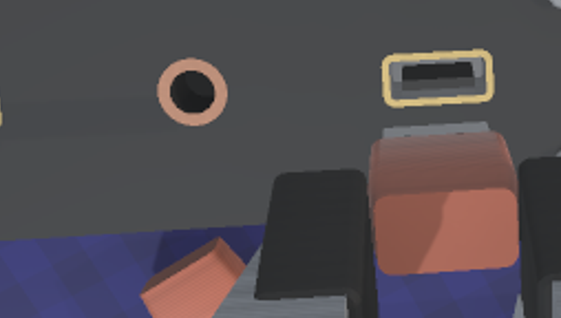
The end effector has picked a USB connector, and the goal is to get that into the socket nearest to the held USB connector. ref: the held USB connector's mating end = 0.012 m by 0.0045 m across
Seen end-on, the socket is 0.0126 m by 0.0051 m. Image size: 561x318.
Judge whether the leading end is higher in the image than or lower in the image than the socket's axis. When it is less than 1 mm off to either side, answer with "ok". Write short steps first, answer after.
Leading end at (436, 143), socket at (438, 78)
Gap along the axis ≈ 21.0 mm
Pushed straight in, it lands at (434, 104)
Its miss has a component of 26.0 px down in the image
Scale that way ≈ 7.47 px/mm
Offset = 26.0 / 7.47 = 3.5 mm
So: Lower

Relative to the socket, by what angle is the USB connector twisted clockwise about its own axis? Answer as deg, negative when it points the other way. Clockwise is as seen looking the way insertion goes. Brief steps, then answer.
Across its leading end, its midline runs from (384, 146) to (488, 139)
Matched to the socket, that would run from (384, 146) to (488, 139)
So it's rolled about 0°
So: 0

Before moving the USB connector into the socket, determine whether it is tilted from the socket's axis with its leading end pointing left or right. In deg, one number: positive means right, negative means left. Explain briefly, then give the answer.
Leading end at (436, 143)
30 mm back along its center line: (446, 224)
If it were straight, that would be at (440, 221)
The difference has a component of 5.8 px right
At about 10.78 px/mm, that's 5.8 / 10.78 = 0.5 mm
Its rear end leans asin(0.5 / 30) = 1° that way, so its leading end points left
So: -1

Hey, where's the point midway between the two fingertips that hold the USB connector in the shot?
(446, 238)

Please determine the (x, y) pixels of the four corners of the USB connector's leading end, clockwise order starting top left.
(382, 127), (487, 121), (489, 158), (385, 165)

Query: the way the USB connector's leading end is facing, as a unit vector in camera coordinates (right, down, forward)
[-0.09, -0.27, 0.96]

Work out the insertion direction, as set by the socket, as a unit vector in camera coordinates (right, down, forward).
[-0.07, -0.26, 0.96]

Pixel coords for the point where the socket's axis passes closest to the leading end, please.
(440, 113)

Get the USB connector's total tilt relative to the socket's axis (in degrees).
1
